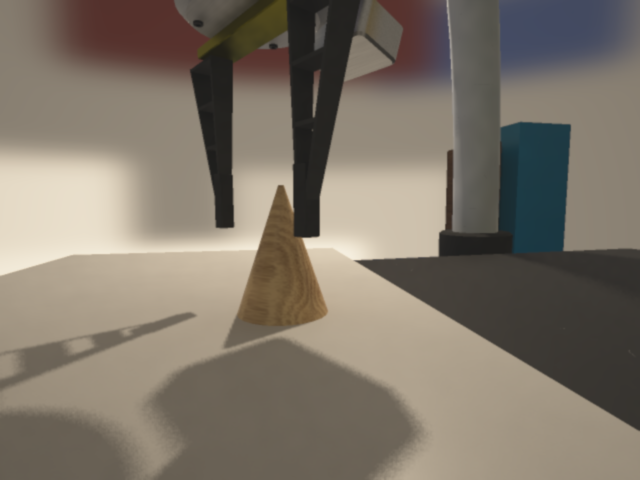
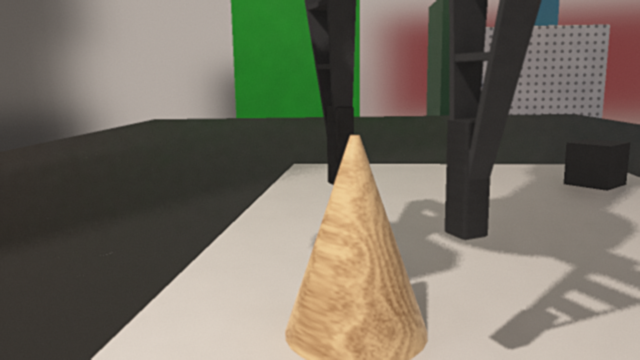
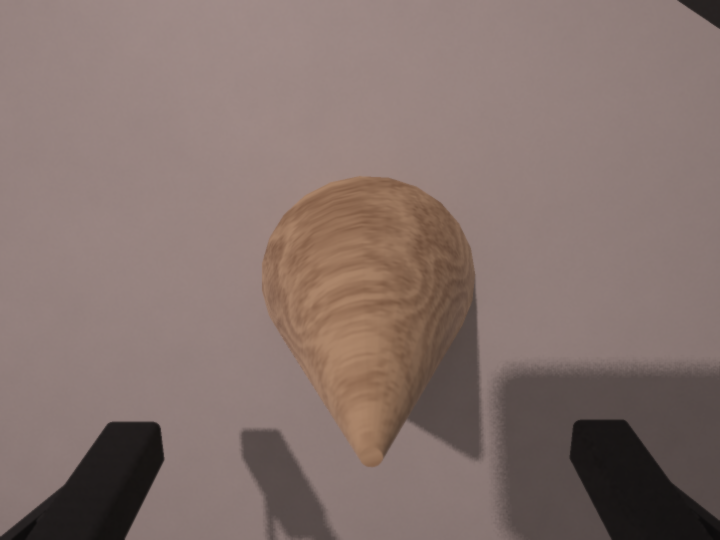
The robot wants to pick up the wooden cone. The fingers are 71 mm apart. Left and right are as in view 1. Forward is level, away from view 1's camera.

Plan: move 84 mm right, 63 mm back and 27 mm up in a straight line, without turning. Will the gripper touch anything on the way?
Yes.
